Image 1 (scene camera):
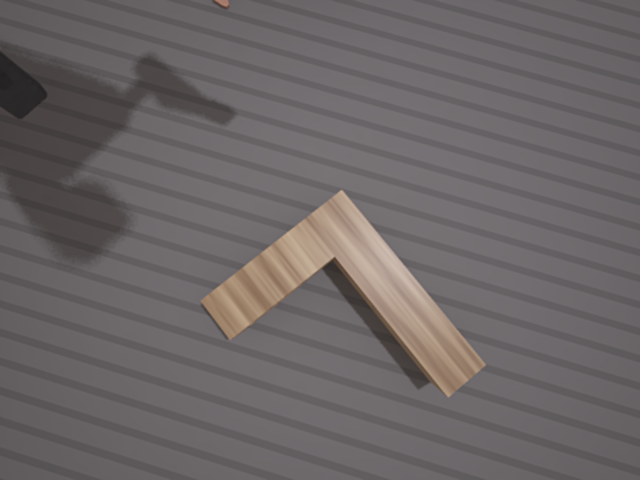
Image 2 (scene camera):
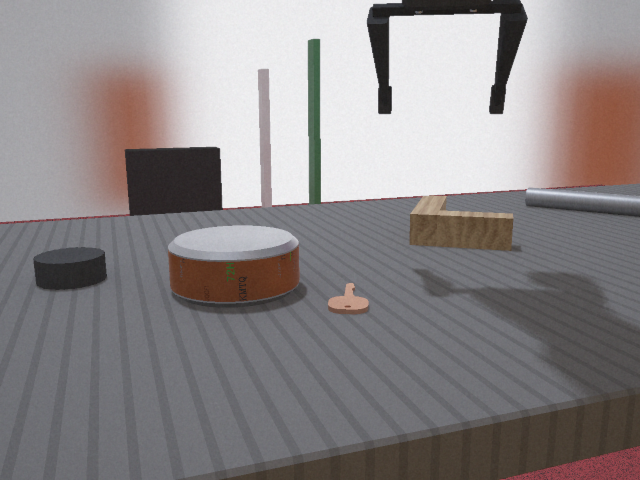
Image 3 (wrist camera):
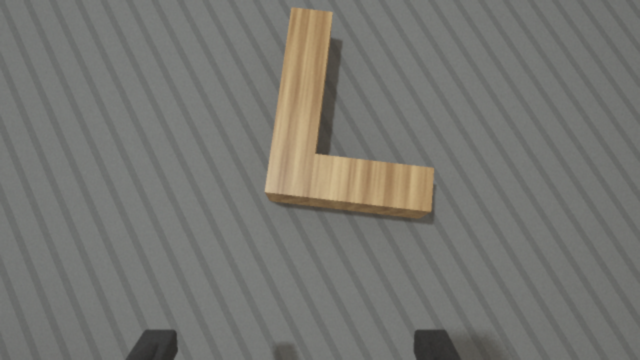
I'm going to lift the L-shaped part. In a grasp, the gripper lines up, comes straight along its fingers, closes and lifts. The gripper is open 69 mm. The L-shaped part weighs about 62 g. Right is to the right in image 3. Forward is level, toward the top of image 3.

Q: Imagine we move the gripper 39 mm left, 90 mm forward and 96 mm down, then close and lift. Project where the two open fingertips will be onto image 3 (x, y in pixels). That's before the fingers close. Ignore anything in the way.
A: (165, 140) and (294, 141)

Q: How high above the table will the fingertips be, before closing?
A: 17 mm

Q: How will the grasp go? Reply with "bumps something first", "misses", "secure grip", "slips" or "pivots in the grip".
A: bumps something first

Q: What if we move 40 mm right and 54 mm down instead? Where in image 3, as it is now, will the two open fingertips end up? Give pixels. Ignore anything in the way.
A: (314, 323) and (483, 323)

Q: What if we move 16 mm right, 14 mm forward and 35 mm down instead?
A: (250, 289) and (434, 289)

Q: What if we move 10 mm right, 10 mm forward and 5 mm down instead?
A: (218, 303) and (441, 303)

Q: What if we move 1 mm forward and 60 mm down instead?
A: (218, 319) and (382, 320)

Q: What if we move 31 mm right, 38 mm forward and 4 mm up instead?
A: (285, 210) and (513, 211)

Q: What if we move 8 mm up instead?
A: (169, 346) and (419, 345)

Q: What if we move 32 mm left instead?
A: (67, 341) and (305, 341)

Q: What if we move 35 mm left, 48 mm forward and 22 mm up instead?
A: (33, 162) and (293, 164)
